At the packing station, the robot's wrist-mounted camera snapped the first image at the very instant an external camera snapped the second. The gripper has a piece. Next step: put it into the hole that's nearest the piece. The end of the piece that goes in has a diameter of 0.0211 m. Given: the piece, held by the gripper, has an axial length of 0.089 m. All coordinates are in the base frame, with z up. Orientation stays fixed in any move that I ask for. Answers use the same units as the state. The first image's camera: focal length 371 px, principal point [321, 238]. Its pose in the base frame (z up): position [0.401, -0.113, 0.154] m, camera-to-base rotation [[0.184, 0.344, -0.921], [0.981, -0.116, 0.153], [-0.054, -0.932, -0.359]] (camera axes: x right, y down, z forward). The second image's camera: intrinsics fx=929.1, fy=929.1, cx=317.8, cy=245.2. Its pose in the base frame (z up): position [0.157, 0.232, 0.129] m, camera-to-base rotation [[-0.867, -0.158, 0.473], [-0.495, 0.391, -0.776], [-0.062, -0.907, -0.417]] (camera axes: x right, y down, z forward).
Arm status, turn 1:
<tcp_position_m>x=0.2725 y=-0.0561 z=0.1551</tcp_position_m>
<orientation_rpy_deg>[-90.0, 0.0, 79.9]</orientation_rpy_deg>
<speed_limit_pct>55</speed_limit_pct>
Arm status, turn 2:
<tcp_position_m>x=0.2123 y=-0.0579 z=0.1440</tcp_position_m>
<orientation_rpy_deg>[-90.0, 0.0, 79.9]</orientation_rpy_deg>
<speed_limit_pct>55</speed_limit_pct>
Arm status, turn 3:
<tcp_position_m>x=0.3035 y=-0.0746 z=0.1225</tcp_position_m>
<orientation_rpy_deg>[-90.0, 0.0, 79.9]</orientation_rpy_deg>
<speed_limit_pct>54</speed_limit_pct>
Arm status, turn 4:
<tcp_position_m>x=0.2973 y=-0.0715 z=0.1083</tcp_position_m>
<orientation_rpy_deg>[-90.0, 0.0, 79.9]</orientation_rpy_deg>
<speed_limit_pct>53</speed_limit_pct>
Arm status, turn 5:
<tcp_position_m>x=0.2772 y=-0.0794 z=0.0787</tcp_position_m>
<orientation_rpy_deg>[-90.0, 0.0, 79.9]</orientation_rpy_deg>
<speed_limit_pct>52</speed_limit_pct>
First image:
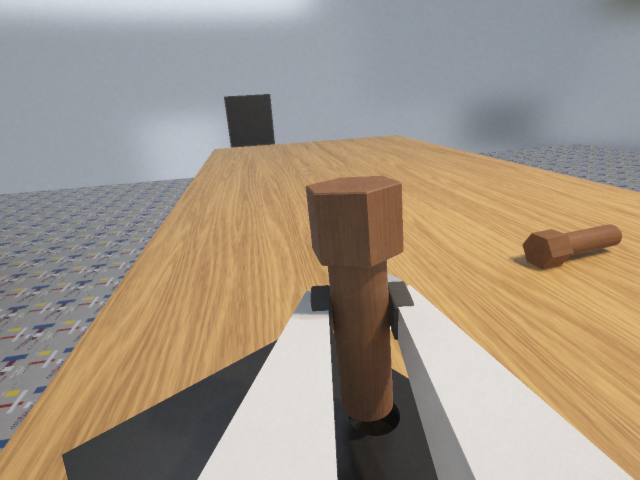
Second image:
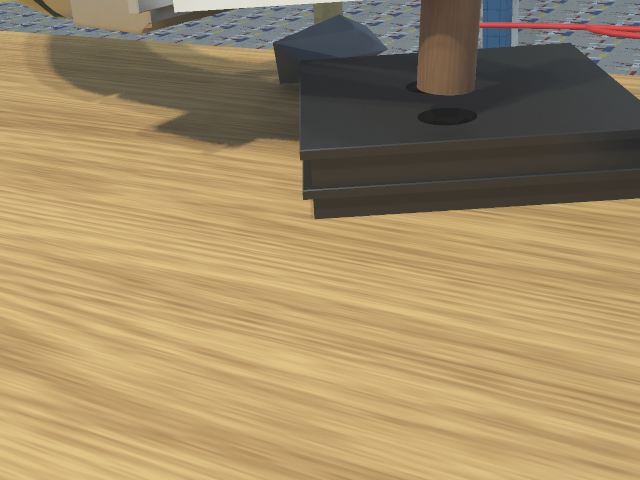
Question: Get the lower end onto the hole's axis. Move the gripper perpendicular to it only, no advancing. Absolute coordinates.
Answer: x=0.2751 y=-0.0758 z=0.0787
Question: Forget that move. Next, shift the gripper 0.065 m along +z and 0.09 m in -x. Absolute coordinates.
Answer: x=0.1872 y=-0.0794 z=0.1437
